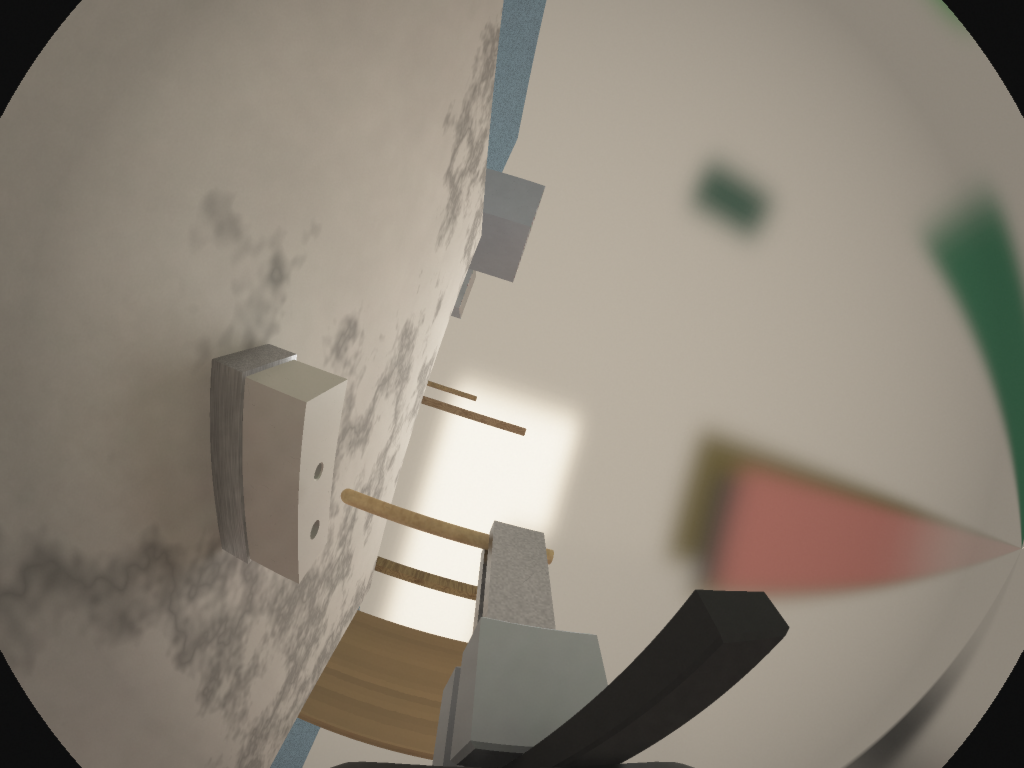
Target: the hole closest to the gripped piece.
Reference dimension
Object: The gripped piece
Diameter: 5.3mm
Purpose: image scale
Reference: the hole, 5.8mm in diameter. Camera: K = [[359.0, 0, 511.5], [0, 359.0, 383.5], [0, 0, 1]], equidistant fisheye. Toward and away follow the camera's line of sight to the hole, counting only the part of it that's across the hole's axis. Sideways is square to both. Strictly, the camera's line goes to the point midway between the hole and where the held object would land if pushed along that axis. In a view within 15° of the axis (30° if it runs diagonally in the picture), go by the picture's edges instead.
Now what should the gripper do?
Move the gripped piece 4.0 mm up in the image and 1.9 mm toward the camera. Then slide it straight in.
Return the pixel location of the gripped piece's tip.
(341, 493)
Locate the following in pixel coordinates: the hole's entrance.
(318, 471)
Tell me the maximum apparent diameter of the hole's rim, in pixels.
17 px
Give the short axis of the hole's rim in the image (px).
6 px
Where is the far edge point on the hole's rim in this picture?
(321, 472)
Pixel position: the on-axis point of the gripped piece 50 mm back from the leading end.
(485, 541)
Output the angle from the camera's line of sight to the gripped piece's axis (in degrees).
74°
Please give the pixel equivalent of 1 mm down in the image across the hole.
2.9
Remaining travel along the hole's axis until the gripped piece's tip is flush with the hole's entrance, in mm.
9.5 mm
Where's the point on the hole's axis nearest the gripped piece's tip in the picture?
(343, 481)
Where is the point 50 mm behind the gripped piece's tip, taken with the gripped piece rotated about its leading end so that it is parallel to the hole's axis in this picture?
(485, 541)
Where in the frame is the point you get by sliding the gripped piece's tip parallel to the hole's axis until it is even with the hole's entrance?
(316, 483)
